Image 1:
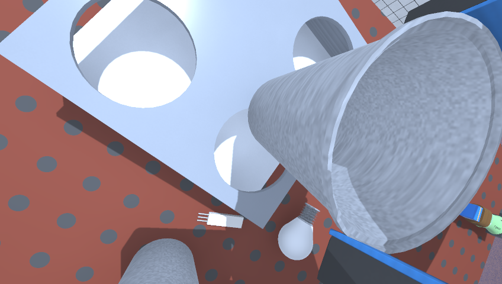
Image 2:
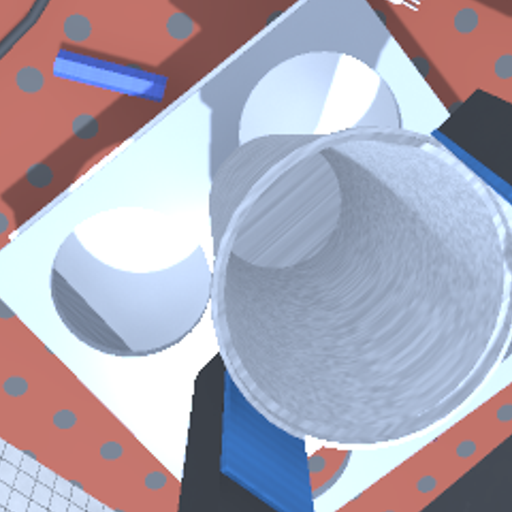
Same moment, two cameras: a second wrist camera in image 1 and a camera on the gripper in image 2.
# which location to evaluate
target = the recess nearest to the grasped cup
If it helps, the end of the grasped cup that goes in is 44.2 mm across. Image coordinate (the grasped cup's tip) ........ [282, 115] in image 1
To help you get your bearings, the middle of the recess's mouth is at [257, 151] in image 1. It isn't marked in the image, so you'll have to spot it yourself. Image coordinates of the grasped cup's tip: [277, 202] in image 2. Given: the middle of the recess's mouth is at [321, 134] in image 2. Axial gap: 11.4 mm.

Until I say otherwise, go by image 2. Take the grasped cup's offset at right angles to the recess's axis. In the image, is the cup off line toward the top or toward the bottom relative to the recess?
Toward the bottom

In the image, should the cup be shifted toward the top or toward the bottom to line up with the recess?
Toward the top

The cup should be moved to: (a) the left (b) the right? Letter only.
b

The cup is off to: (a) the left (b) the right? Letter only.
a
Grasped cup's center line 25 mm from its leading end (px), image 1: [305, 120]
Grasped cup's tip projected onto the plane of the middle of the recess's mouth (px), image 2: [273, 192]
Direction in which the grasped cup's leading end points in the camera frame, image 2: [-0.15, -0.05, 0.99]
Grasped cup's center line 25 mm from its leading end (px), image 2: [296, 220]
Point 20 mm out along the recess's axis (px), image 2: [334, 147]
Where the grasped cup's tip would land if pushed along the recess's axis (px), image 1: [273, 115]

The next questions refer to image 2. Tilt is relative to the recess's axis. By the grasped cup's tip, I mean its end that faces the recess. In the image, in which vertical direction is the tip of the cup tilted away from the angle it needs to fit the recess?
Down

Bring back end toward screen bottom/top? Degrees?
Toward screen bottom, 6.8°

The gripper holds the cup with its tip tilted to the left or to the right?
The tip is tilted to the left.
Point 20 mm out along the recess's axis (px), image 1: [271, 155]
